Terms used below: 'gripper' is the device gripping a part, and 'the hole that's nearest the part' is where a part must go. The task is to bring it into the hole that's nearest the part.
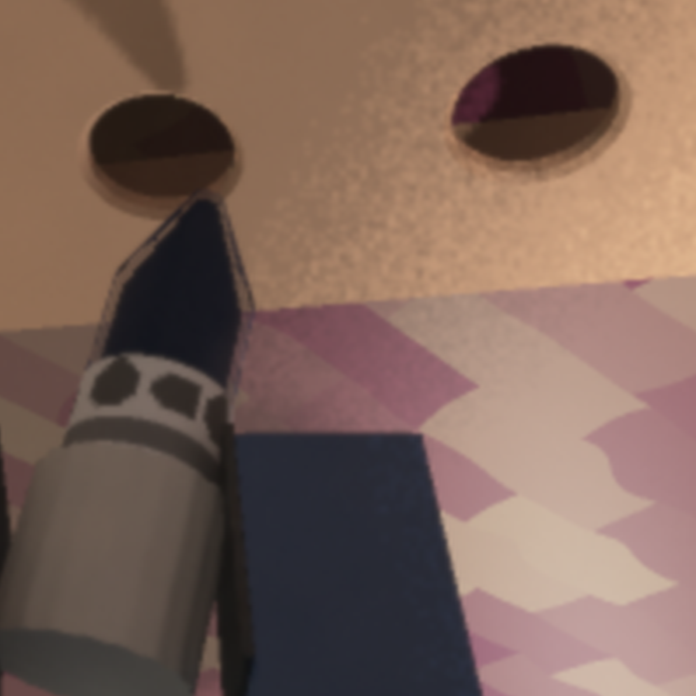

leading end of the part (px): (208, 201)
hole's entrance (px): (160, 160)
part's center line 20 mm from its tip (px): (148, 432)
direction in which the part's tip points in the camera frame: [0.23, -0.83, 0.52]
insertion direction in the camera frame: [0.08, -0.79, 0.60]
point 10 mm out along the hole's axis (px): (150, 255)
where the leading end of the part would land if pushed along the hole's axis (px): (210, 164)
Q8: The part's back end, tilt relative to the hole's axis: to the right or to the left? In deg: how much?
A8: 8° left
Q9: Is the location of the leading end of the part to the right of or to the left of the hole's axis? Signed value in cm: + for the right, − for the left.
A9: 0.38
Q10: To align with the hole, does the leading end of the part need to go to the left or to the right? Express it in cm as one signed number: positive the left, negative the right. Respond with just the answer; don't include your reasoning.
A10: 0.38
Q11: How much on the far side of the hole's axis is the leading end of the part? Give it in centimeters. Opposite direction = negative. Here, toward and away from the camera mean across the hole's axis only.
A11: 0.01
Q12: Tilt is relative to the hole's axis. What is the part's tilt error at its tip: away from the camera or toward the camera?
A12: The tip is off by 5° toward the camera.
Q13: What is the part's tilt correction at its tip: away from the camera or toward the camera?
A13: The tip needs 5° away from the camera.
